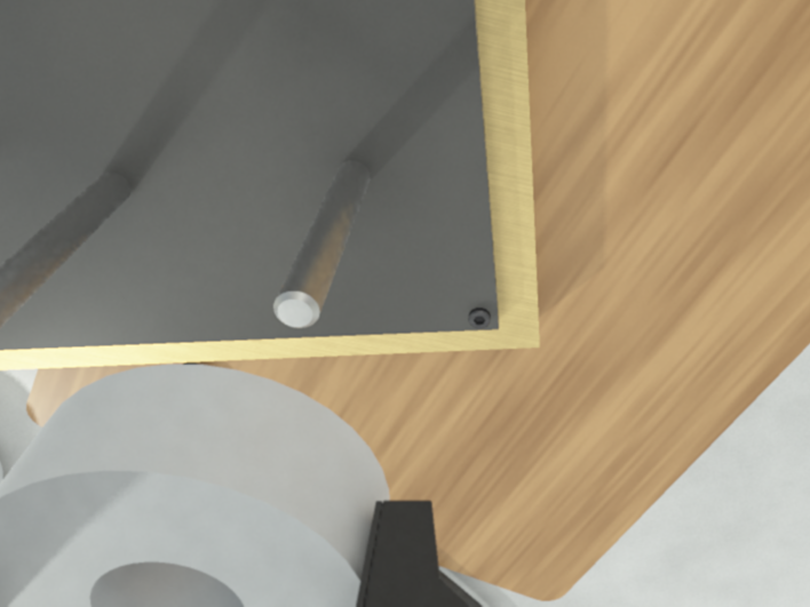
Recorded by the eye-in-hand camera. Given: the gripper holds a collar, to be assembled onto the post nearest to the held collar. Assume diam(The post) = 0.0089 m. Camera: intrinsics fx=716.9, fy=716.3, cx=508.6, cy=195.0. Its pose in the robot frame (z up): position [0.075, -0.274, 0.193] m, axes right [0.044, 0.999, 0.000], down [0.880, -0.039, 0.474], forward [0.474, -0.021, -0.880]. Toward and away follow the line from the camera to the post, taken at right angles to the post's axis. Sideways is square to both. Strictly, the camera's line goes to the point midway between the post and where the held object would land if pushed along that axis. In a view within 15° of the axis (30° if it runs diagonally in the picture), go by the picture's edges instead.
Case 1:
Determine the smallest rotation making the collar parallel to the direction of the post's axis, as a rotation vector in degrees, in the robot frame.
[0, 0, 0]

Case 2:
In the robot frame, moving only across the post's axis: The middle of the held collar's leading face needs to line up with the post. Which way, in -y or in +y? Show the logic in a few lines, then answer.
Move right ≈ 0.0 mm, along [0.47, 0.88, 0.00]
Move away from the camera ≈ -3.5 mm, along [0.88, -0.47, 0.00]
y: 0.0 × 0.88 + -3.5 × -0.47 = 1.6 mm
Answer: +y

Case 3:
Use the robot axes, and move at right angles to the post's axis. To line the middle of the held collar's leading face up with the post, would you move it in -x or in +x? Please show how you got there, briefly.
Move right ≈ 0.0 mm, along [0.47, 0.88, 0.00]
Move away from the camera ≈ -3.5 mm, along [0.88, -0.47, 0.00]
x: 0.0 × 0.47 + -3.5 × 0.88 = -3.1 mm
Answer: -x

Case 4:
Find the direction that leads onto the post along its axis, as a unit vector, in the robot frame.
[0.00, 0.00, -1.00]

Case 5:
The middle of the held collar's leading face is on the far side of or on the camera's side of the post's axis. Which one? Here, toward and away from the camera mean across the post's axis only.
Far side

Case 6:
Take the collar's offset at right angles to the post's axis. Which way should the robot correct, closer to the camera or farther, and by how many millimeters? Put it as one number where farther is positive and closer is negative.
-3.5 mm

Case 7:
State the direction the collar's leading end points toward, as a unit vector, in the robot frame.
[0.00, 0.00, -1.00]
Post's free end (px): [295, 313]
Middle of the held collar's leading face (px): [218, 494]
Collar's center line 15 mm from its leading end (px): [177, 591]
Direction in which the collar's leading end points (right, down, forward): [0.00, -0.48, 0.88]
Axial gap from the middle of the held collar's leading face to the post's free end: 39.3 mm
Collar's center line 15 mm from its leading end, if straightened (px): [176, 591]
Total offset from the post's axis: 3.5 mm
